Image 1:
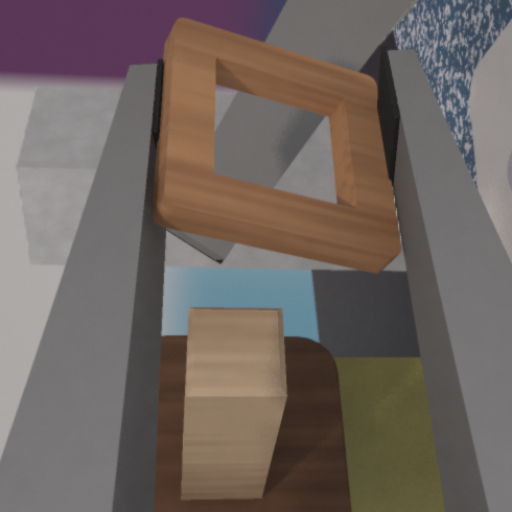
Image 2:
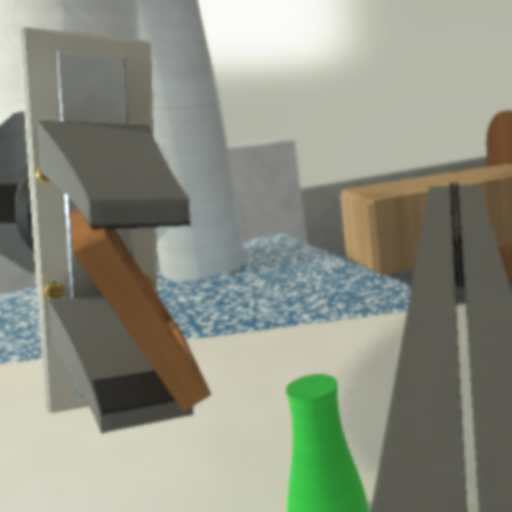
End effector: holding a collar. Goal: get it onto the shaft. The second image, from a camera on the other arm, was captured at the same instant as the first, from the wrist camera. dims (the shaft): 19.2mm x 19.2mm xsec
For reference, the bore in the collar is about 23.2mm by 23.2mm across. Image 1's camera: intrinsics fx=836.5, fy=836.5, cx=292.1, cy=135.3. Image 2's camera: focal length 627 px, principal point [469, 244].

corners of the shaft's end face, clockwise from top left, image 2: [340, 195], [367, 205], [373, 271], [346, 255]
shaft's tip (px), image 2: [356, 232]
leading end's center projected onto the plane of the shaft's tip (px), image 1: [246, 312]
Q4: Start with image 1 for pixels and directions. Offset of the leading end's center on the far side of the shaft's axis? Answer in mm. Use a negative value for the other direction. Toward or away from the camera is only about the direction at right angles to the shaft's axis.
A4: 8
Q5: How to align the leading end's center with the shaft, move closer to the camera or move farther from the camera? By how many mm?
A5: 8 mm closer
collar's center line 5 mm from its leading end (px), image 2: [127, 305]
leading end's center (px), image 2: [151, 293]
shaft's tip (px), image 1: [236, 347]
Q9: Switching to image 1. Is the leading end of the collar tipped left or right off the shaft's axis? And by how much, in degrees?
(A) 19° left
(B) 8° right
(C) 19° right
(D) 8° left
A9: A
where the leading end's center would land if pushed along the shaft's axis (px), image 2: [370, 246]
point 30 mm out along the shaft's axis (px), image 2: [237, 255]
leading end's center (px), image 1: [269, 152]
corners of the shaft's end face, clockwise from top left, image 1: [195, 309], [277, 310], [281, 387], [193, 387]
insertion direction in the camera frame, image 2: [0.83, -0.19, 0.53]
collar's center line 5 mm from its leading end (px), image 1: [283, 134]
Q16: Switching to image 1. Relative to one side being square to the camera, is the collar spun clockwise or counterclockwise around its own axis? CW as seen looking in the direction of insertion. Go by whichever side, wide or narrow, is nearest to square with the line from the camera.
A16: counterclockwise
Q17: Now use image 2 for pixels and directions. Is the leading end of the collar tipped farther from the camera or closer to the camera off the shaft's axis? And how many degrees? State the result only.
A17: 8° closer
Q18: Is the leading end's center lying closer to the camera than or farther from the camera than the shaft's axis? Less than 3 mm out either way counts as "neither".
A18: closer
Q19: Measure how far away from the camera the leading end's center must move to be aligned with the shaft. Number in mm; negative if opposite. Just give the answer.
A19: 7
